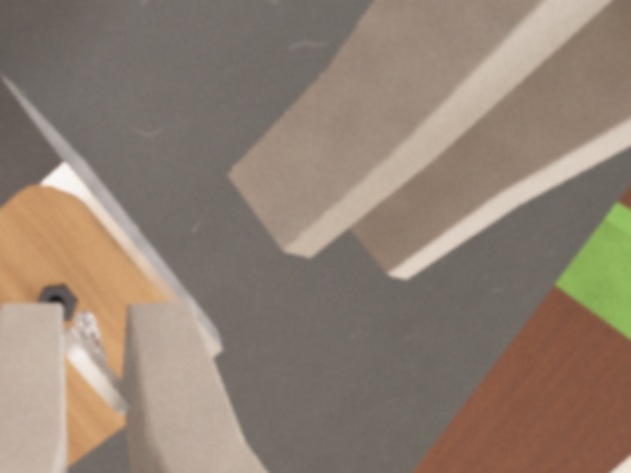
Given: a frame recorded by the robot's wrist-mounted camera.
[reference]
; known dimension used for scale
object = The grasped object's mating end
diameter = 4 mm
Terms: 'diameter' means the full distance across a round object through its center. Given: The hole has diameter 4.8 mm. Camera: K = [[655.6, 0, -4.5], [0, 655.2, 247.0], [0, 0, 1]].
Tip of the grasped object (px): [84, 319]
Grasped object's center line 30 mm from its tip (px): [94, 363]
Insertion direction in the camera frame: [0.29, -0.01, 0.96]
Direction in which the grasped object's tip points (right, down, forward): [0.08, -0.11, 0.99]
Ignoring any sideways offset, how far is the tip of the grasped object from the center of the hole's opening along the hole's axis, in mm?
Hard to tell when looking along the axis: about 25 to 43 mm. A look from the side would help.
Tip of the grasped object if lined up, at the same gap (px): [19, 321]
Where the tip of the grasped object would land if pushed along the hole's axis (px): [107, 302]
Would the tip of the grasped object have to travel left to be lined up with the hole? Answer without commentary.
Yes
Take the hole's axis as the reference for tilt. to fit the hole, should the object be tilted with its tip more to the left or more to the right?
right
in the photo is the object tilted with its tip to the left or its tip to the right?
left
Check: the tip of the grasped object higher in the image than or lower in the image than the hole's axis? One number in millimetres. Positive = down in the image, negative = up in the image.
-0.7
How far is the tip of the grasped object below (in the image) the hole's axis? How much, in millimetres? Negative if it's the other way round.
-0.7
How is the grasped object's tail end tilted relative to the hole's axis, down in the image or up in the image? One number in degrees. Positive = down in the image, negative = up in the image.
6
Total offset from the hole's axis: 13.4 mm
